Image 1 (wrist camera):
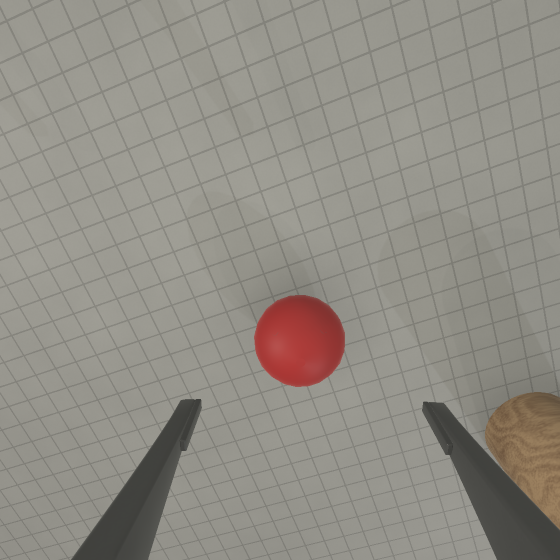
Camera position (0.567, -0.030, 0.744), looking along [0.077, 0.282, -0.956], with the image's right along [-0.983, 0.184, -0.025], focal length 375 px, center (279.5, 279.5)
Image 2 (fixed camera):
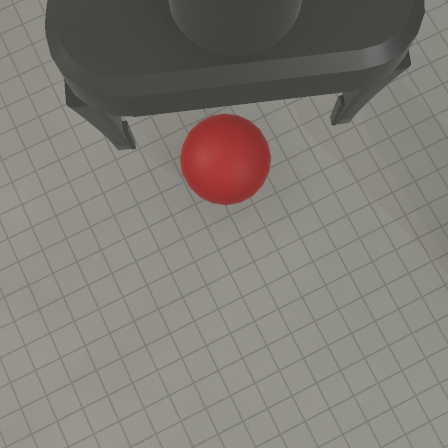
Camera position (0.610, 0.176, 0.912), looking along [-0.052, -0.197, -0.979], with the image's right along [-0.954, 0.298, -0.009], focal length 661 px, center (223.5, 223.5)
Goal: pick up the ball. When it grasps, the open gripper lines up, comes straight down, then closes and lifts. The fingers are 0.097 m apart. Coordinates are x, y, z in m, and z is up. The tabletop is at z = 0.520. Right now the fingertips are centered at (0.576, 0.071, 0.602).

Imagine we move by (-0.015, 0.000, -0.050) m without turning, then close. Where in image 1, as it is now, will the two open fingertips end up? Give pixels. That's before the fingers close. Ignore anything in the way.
(246, 346) and (418, 347)

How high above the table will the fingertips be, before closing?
0.032 m

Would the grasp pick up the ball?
Yes.
